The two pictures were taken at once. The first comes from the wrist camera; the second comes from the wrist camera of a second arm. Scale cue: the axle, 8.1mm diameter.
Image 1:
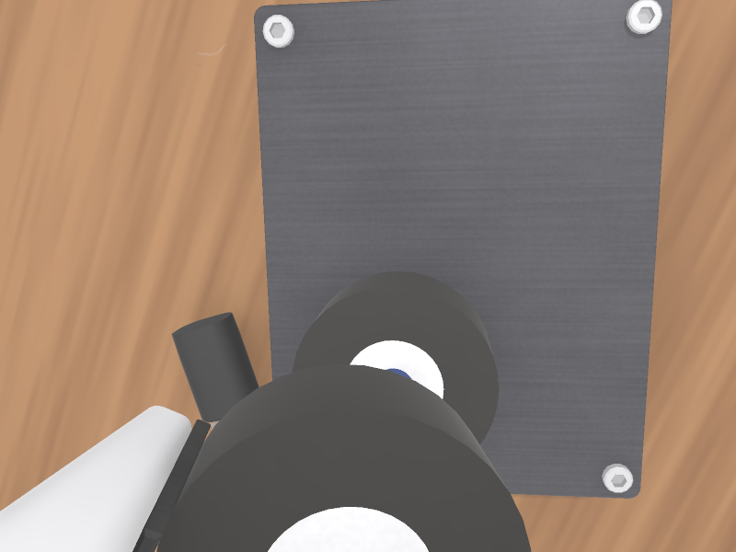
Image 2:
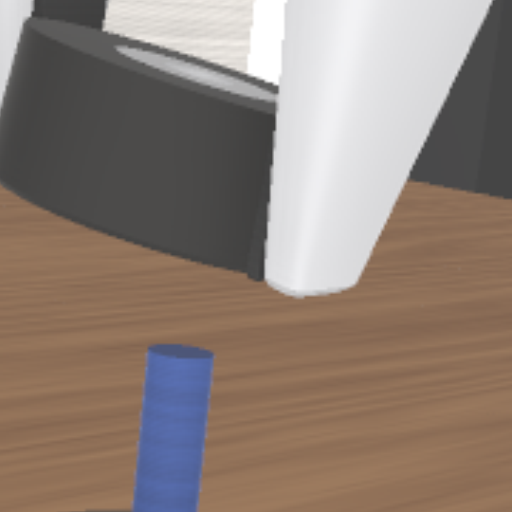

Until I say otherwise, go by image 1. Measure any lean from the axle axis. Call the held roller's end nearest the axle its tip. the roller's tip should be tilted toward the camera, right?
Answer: yes
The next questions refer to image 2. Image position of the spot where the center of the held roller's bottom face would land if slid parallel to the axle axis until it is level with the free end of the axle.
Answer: (143, 347)
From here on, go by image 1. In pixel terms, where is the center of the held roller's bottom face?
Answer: (340, 510)
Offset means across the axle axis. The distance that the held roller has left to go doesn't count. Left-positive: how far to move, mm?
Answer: -3.9 mm
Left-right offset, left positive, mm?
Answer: 3.9 mm
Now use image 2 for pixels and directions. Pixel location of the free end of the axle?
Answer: (180, 351)
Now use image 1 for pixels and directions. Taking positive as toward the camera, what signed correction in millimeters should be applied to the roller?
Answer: +2.4 mm
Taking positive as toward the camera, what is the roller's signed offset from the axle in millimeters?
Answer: -2.4 mm
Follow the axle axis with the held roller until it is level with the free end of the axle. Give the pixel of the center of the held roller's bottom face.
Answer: (355, 457)
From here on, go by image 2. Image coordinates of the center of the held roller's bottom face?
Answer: (155, 219)
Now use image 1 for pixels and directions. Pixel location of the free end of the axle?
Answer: (381, 449)
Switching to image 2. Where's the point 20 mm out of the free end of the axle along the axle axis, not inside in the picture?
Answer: (197, 183)
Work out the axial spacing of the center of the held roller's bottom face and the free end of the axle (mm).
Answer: 15.4 mm
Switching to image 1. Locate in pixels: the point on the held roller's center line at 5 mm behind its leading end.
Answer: (342, 530)
